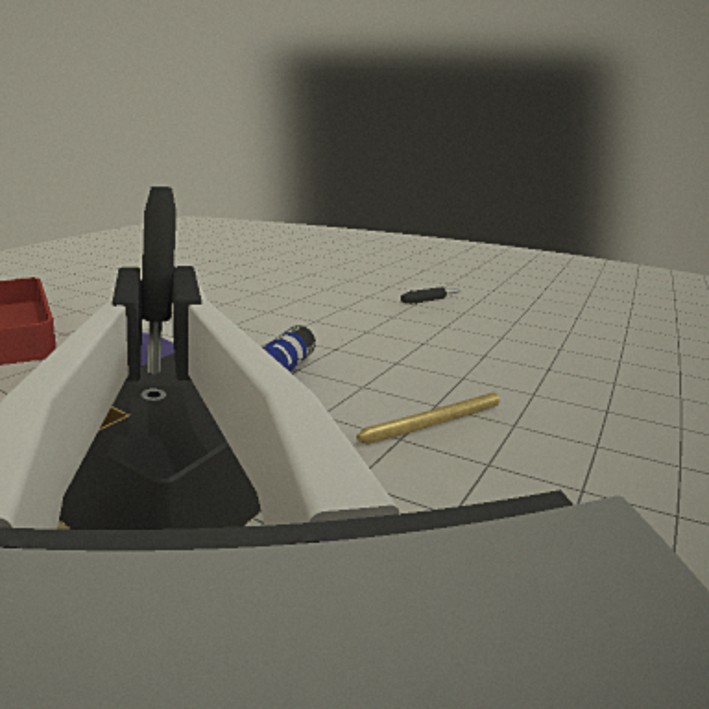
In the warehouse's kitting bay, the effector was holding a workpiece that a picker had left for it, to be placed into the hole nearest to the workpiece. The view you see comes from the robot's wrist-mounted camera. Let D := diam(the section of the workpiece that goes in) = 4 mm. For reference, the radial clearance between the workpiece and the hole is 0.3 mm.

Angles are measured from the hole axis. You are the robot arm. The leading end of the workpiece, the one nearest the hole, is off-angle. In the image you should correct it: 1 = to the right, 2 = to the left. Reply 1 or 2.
1
